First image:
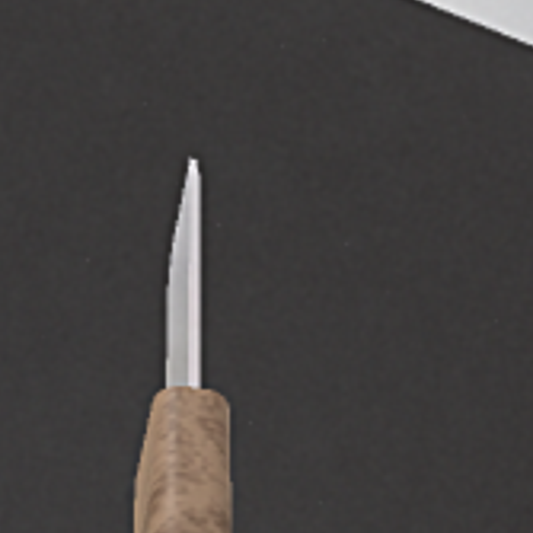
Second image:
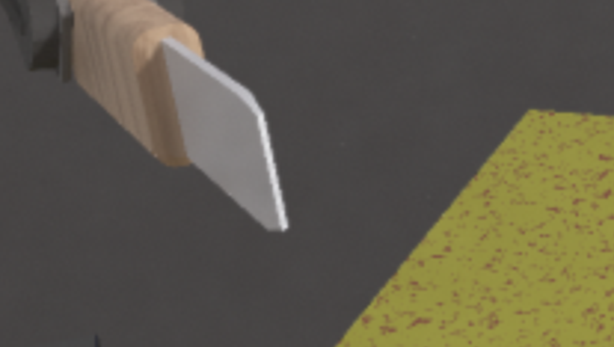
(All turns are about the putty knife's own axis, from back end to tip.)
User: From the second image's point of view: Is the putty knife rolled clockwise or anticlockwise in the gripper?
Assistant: Anticlockwise
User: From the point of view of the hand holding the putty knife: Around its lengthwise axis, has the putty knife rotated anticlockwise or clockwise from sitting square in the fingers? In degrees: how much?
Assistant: Clockwise, 10°
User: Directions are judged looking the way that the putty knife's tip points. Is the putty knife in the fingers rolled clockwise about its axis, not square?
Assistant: Yes
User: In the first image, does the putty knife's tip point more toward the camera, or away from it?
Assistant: Away
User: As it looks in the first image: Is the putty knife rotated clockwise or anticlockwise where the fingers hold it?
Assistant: Clockwise
